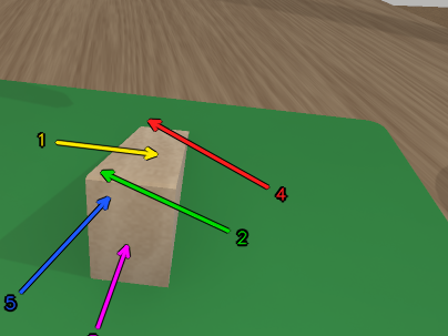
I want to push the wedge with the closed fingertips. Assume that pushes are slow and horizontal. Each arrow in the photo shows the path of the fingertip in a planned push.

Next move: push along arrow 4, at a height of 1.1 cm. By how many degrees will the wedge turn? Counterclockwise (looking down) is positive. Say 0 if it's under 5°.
14

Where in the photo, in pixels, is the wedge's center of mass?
(146, 184)

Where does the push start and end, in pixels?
From (267, 187) to (150, 121)
